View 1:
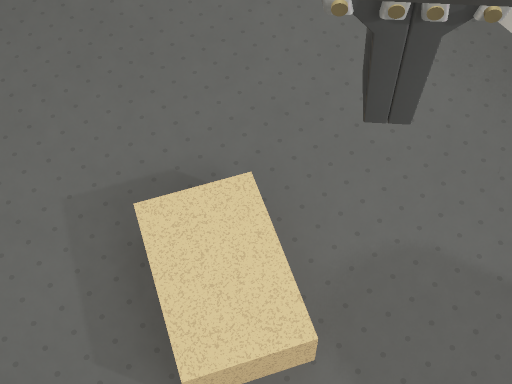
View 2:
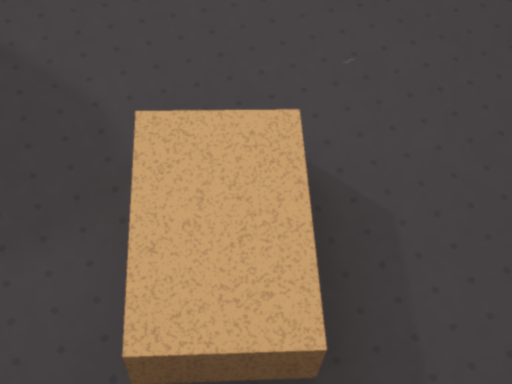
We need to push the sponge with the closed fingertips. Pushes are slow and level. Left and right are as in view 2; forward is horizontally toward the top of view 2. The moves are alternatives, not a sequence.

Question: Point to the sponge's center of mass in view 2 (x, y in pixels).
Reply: [221, 237]

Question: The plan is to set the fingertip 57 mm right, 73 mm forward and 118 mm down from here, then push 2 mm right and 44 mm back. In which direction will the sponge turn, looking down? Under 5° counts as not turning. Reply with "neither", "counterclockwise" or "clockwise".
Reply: neither

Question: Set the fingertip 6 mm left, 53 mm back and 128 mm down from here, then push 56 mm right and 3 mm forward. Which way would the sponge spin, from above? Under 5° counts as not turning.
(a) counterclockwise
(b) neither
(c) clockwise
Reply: a

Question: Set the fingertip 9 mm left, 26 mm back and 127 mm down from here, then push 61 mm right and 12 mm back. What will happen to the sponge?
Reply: It slides, and turns counterclockwise by about 25° (seen from above).

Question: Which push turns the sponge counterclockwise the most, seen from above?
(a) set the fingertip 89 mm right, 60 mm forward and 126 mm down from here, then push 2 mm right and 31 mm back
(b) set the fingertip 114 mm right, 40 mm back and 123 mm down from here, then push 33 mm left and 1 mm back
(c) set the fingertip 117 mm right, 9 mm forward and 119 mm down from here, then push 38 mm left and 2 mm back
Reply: (c)

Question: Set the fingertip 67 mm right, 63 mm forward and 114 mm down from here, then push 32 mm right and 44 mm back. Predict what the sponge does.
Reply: It slides, and turns clockwise by about 30° (seen from above).

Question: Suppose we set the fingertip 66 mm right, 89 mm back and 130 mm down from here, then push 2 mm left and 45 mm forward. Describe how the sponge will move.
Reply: It slides along with almost no turn.

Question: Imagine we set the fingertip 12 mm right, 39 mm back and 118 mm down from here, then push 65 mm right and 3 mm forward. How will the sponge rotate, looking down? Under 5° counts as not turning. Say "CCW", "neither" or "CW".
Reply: CCW
